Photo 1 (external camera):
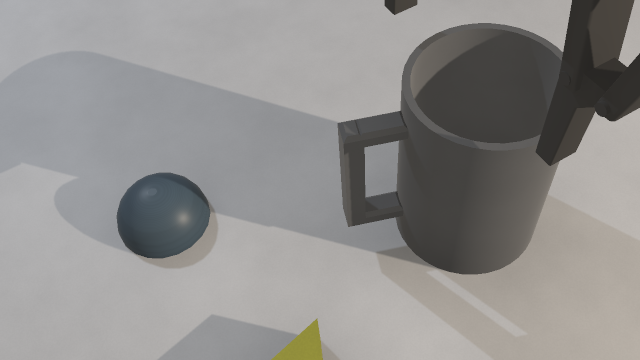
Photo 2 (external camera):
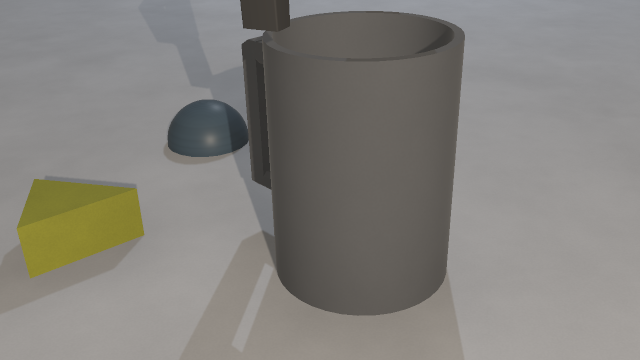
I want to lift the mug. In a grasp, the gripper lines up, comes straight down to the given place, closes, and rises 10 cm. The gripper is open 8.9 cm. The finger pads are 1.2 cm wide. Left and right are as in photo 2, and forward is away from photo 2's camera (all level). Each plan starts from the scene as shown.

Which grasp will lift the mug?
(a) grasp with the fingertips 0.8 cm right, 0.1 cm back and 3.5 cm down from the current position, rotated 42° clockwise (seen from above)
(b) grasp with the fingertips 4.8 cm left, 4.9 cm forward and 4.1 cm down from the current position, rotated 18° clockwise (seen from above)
(a)

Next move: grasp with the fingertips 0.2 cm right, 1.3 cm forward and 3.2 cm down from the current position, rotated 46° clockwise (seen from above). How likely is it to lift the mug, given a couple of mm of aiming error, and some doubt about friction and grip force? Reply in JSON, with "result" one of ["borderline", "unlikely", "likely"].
{"result": "borderline"}

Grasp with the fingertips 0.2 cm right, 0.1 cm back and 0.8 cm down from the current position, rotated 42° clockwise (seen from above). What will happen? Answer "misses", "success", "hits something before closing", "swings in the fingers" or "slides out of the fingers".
misses

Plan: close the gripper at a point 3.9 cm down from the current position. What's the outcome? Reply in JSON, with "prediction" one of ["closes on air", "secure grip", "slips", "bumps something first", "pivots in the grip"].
{"prediction": "secure grip"}

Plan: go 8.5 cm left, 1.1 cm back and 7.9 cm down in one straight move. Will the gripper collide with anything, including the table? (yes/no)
yes

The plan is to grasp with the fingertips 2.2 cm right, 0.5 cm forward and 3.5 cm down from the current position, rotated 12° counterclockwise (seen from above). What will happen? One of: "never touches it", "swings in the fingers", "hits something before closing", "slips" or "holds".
hits something before closing

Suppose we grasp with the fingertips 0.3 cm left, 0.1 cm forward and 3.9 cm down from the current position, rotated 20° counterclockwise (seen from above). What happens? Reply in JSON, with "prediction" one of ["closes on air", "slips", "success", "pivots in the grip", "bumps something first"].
{"prediction": "success"}

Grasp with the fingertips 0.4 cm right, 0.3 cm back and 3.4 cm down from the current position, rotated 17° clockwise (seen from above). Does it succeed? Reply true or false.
true

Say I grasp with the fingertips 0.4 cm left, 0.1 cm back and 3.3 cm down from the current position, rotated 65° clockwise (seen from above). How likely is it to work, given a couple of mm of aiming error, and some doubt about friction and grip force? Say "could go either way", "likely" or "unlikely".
unlikely

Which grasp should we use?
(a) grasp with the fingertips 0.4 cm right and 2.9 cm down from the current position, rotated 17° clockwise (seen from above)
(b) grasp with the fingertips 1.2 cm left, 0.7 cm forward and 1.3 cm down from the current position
(a)

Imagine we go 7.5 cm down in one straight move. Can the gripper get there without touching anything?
Yes.

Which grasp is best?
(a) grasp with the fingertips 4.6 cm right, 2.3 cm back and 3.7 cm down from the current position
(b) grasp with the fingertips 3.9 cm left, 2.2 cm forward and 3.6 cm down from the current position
(b)

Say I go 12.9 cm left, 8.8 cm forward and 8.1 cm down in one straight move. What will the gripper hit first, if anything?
Nothing
